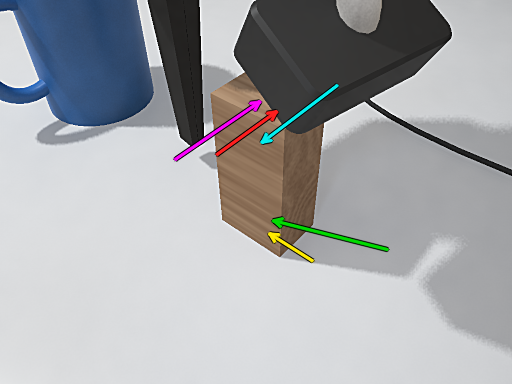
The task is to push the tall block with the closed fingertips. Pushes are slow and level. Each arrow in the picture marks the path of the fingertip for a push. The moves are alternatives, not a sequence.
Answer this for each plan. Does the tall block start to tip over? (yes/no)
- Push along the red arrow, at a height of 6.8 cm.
yes
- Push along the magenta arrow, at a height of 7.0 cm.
yes
